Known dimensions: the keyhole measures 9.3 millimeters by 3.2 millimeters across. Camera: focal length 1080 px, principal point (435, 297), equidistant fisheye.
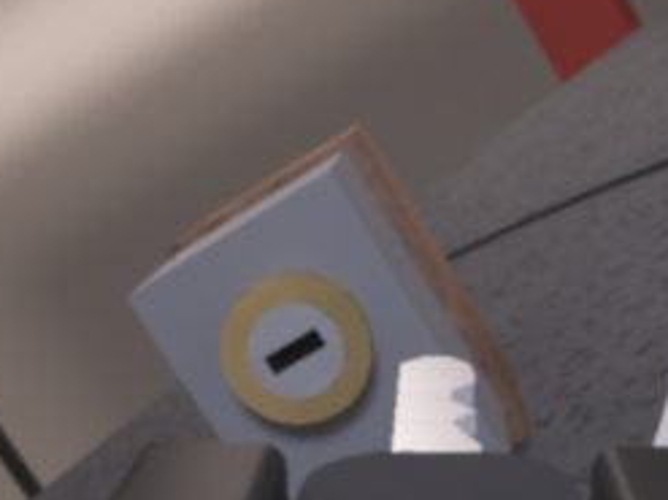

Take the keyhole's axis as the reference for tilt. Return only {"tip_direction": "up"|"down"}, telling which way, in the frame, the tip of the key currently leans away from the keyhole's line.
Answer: {"tip_direction": "up"}

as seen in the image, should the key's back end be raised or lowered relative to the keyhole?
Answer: it should be raised.

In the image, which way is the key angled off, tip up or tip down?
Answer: Tip up

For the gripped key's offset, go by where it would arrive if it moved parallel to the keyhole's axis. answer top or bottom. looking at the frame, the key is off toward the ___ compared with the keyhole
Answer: top

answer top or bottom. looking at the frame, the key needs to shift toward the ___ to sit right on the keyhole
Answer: bottom

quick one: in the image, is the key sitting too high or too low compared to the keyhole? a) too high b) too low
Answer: a

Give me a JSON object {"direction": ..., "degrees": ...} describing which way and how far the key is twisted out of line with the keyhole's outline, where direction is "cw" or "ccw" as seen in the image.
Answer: {"direction": "cw", "degrees": 31}

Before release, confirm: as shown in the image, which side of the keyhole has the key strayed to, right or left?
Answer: Right

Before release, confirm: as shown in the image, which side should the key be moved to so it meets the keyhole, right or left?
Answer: Left

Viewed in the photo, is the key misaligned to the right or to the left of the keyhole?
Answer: Right
